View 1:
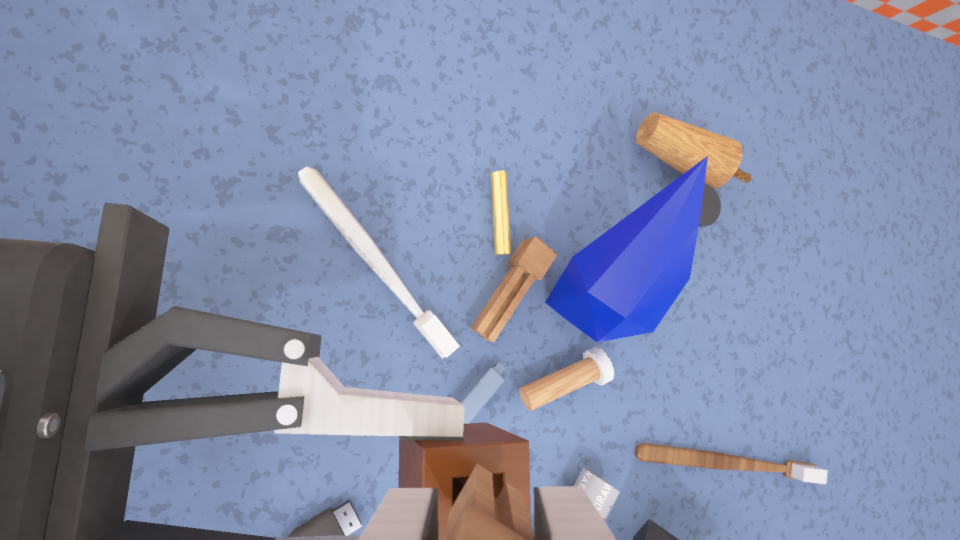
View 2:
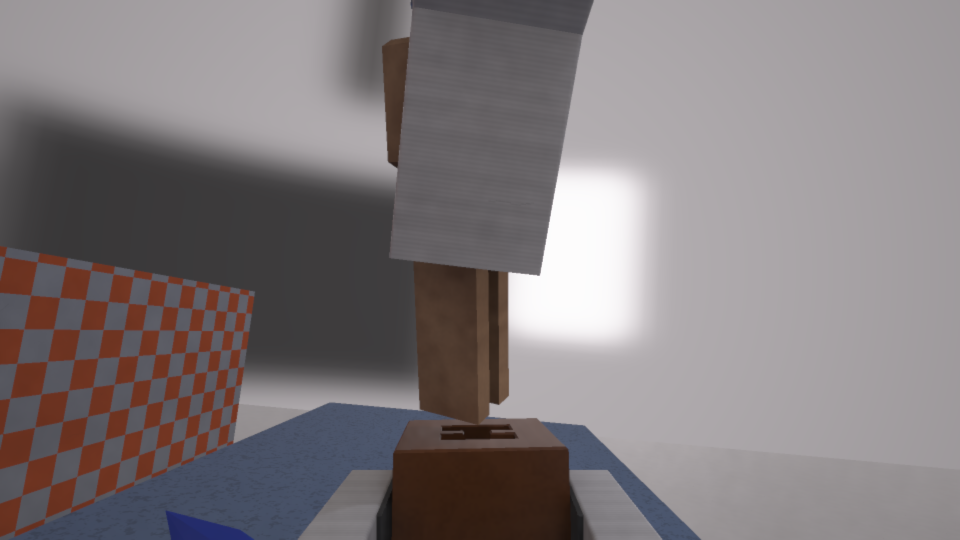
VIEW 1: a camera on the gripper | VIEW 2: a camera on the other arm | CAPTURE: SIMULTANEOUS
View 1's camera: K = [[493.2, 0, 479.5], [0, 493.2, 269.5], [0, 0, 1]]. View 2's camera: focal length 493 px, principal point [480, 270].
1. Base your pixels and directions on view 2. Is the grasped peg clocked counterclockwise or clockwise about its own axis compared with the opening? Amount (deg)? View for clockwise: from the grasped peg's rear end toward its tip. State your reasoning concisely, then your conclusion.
Across its tip, its midline runs from [437, 395] to [494, 409]
Matched to the opening, that would run from [432, 403] to [497, 401]
So it's rolled about 32° clockwise
So: 32° clockwise

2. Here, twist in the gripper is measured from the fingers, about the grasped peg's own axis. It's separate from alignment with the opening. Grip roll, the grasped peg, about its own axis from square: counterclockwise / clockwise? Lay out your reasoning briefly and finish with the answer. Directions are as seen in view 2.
Across its tip, its midline runs from [437, 395] to [494, 409]
Square in the fingers, that would run from [432, 403] to [497, 401]
So it's rolled about 32° clockwise
So: clockwise

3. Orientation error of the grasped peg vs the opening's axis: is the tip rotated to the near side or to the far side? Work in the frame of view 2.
far side
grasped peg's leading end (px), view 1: [485, 501]
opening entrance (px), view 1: [478, 504]
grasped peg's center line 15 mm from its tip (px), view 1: [486, 522]
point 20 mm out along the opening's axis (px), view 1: [510, 534]
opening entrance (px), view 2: [477, 431]
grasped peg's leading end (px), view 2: [465, 402]
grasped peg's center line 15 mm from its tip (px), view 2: [463, 324]
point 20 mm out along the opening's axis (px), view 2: [476, 321]
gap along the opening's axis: 5.2 mm
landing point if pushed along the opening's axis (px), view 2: [465, 431]
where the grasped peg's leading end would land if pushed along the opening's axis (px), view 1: [478, 494]

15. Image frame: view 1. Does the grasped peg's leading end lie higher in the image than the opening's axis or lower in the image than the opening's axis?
higher

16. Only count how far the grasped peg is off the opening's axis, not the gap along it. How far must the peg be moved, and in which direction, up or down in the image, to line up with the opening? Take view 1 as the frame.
2.1 mm down
